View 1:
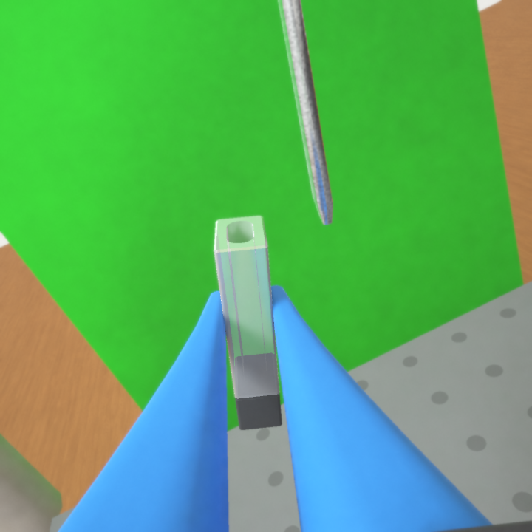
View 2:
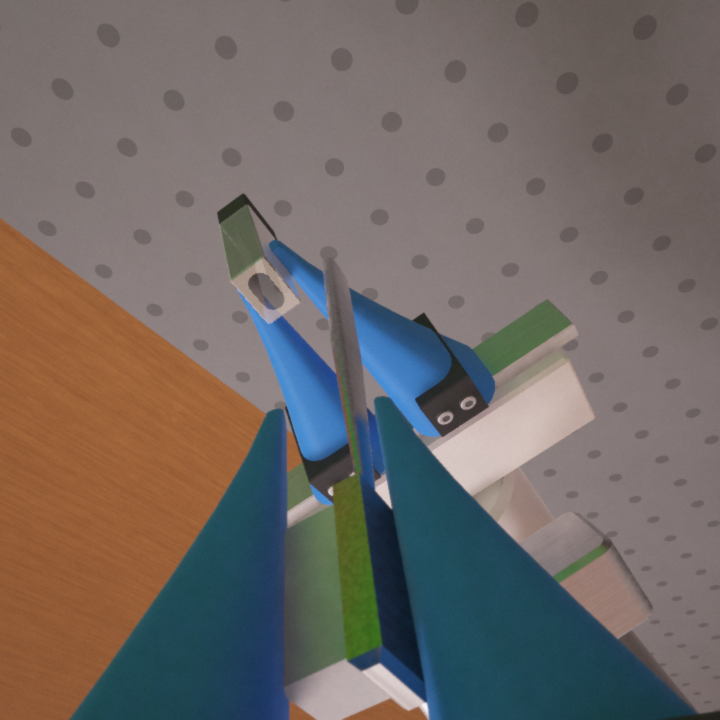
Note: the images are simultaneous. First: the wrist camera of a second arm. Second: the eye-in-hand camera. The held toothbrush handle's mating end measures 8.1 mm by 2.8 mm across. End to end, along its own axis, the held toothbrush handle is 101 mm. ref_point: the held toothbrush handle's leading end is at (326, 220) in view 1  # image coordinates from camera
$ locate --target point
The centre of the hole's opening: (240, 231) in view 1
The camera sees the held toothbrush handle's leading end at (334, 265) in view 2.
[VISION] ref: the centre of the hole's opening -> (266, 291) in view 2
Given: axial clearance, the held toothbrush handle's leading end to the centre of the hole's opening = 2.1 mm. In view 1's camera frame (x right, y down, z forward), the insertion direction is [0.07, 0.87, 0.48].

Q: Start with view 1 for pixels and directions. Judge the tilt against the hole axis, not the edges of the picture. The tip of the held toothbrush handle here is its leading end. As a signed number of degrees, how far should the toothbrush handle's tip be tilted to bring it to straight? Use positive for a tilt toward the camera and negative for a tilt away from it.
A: -4°

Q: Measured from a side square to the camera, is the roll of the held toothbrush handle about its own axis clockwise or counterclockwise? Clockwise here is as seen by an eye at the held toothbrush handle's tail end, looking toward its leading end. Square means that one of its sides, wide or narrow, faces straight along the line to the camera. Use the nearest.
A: Counterclockwise

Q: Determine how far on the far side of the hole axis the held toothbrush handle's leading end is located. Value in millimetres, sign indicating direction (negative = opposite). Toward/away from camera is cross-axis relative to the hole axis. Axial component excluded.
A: -2.3

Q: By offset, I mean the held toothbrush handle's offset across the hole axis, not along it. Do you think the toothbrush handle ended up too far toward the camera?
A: Yes

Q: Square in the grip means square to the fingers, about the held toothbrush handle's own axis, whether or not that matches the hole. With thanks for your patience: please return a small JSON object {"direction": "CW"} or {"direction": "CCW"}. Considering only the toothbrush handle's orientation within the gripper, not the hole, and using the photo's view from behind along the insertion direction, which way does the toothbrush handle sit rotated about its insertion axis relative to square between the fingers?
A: {"direction": "CCW"}

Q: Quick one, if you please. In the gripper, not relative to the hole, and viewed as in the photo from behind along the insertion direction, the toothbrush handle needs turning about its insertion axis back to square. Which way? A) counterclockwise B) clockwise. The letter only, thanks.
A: B

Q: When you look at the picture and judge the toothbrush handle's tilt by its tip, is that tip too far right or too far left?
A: The tip is too far right.

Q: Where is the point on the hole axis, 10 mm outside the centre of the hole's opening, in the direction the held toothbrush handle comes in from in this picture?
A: (234, 182)

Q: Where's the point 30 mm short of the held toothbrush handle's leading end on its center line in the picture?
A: (296, 46)

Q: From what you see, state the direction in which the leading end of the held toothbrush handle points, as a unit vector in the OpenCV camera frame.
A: [0.21, 0.89, 0.41]

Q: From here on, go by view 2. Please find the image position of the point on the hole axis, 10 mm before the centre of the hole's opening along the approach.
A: (272, 311)

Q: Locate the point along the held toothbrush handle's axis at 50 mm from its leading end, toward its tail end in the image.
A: (352, 391)

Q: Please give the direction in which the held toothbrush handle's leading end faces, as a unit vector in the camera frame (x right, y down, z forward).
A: [-0.09, -0.55, 0.83]

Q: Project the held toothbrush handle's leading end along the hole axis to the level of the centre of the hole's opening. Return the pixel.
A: (332, 262)

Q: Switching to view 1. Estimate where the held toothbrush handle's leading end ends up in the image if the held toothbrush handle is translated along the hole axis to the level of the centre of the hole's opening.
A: (326, 230)

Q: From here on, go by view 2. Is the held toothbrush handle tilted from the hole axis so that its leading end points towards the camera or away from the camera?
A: Away

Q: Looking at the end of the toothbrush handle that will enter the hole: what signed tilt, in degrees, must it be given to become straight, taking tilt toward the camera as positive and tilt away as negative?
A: 3°
